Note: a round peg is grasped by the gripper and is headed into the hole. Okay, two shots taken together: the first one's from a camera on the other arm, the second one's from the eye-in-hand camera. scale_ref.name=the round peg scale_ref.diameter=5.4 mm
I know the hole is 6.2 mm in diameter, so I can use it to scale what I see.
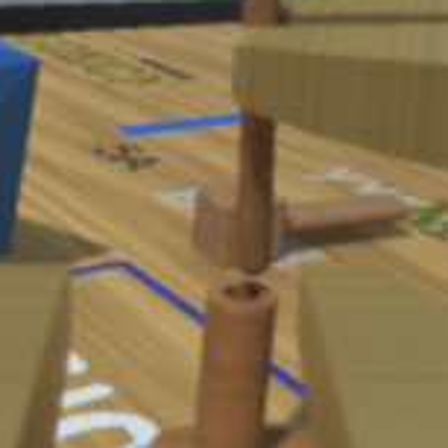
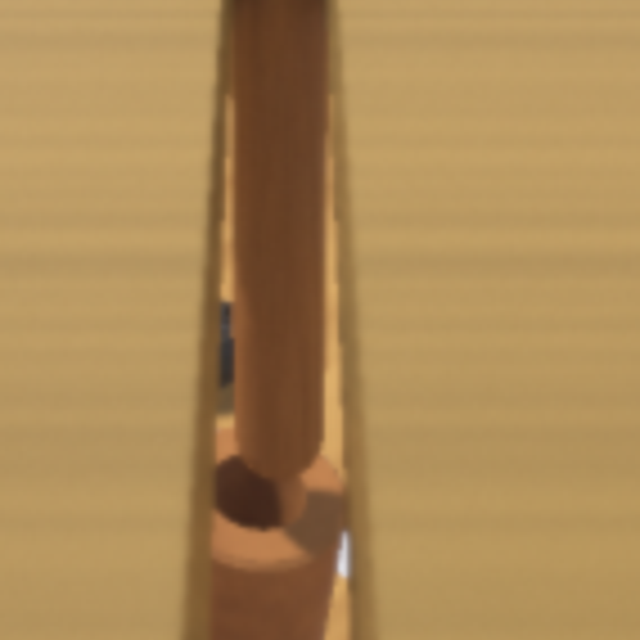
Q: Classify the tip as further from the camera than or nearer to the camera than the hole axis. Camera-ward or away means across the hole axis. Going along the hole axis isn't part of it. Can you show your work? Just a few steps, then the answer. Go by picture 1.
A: Picture 1: tip at (252, 273), hole at (242, 293)
Picture 2: tip at (279, 466), hole at (257, 490)
Let g be the gap along the axis, d the offset away from picture 1's camera, and s the offset to the right in picture 1
s ≈ 1.3 mm
In picture 1 it looks 3.2 mm out along the axis: 0.91 g + 0.41 d = 3.2
In picture 2 it looks 1.1 mm across the axis (right is positive): 0.97 d + 0.24 s = 1.1
Solving: g = 3.2 mm, d = 0.8 mm
So: Further
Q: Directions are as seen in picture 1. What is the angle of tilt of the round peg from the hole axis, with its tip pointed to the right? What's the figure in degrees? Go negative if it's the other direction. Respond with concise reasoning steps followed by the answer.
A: Tip at (252, 273)
30 mm back along its center line: (258, 97)
If it were straight, that would be at (271, 90)
The difference has a component of 11.8 px to the left
At about 6.73 px/mm, that's 11.8 / 6.73 = 1.8 mm
Its rear end leans asin(1.8 / 30) = 3° that way, so its tip points to the right
So: 3
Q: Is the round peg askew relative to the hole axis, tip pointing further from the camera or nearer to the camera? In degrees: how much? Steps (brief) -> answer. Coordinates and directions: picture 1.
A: If it were straight, the round peg would be seen about 67° from end-on
It's seen about 59° from end-on
Its rear end leans 67 - 59 = 8° nearer to the camera, so its tip points further from the camera
So: 8° further
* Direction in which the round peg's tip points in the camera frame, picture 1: [0.00, 0.91, 0.42]
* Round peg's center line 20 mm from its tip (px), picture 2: (279, 185)
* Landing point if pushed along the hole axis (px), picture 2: (272, 507)
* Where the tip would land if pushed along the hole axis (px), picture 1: (250, 291)
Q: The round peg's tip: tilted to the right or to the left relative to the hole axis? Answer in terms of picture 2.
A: Right
